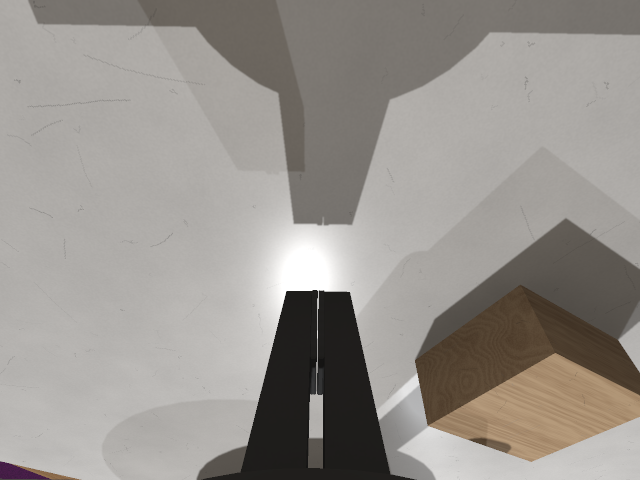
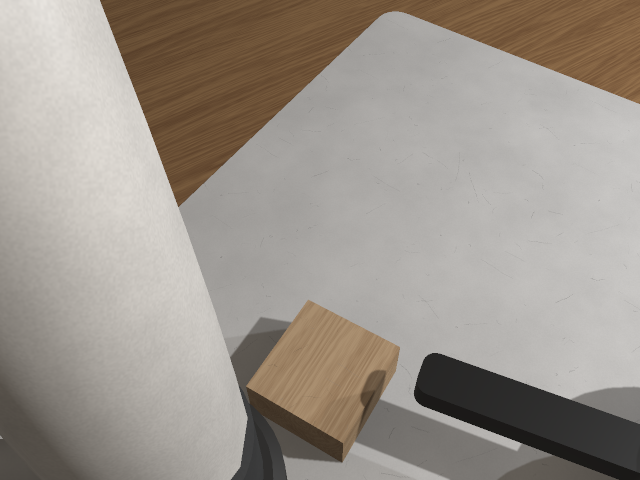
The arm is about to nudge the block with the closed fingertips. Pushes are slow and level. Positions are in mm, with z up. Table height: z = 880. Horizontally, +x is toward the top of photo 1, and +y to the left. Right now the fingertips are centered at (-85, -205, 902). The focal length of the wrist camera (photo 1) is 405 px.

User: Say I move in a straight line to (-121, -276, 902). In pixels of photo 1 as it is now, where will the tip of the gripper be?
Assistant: (520, 377)

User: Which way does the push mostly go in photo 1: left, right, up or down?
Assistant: right

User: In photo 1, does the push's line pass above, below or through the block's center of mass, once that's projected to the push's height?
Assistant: Above it

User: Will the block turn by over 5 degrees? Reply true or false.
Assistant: true
